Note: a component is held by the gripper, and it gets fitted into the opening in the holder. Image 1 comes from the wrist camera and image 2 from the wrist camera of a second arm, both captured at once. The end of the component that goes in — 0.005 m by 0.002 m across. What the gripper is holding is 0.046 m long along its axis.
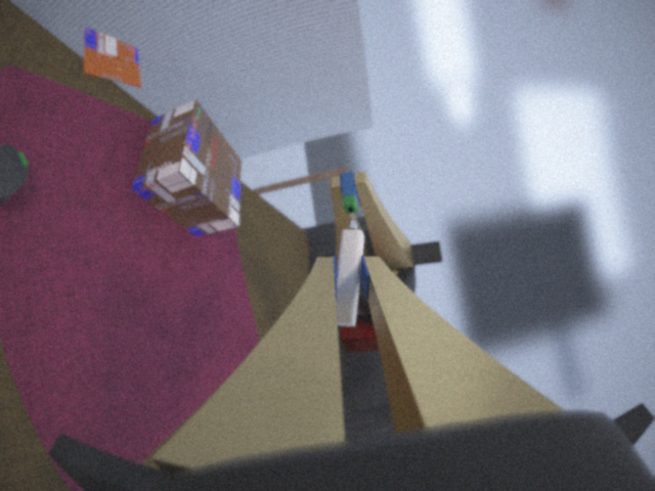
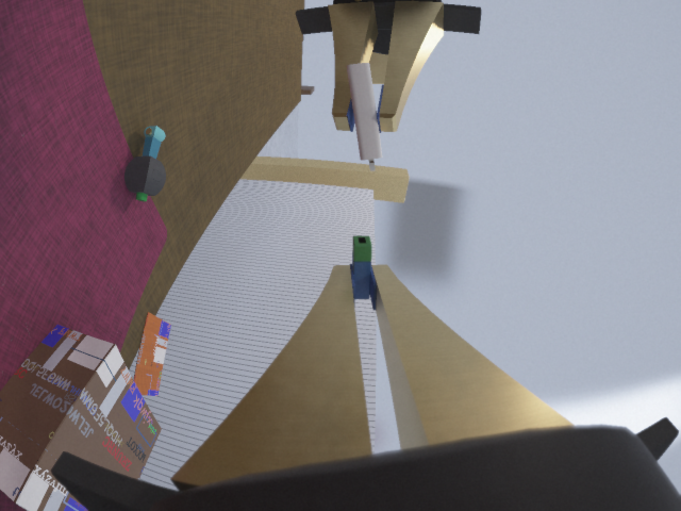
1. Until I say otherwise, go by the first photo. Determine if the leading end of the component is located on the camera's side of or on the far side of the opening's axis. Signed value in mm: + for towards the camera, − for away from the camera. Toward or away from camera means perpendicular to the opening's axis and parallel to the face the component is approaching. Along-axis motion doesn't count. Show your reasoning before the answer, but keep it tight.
The first photo: tip at [354, 223], opening at [350, 209]
The second photo: tip at [372, 169], opening at [362, 240]
Let g be the gap along the axis, d the offset away from the first photo's camera, and s the offset to the right in the first photo
s ≈ 1.5 mm
In the first photo it looks 6.3 mm out along the axis: 0.86 g + 0.51 d = 6.3
In the second photo it looks 30.8 mm out along the axis: 0.92 g - 0.39 d - 0.04 s = 30.8
Solving: g = 22.6 mm, d = -25.8 mm
=> 25.8
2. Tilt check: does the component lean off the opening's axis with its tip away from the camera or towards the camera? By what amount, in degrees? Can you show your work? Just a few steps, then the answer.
Tip at [354, 223]
30 mm back along its center line: [347, 286]
If it were straight, that would be at [357, 286]
The difference has a component of 0.4 px away from the camera
At about 0.66 px/mm, that's 0.4 / 0.66 = 0.6 mm
Its back end leans asin(0.6 / 30) = 1° that way, so its tip points towards the camera
=> Towards, 1°
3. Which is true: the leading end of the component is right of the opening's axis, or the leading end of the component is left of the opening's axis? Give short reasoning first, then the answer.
Tip at [354, 223], opening at [350, 209]
Gap along the axis ≈ 22.7 mm
Pushed straight in, it lands at [351, 183]
Its miss has a component of 2.9 px right
Scale that way ≈ 1.88 px/mm
Offset = 2.9 / 1.88 = 1.5 mm
=> Right
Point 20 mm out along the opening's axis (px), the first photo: [352, 241]
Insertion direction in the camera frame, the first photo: [-0.01, -0.91, 0.41]
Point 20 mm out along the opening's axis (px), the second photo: [363, 189]
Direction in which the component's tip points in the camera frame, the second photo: [0.15, 0.89, 0.43]
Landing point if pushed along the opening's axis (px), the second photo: [371, 218]
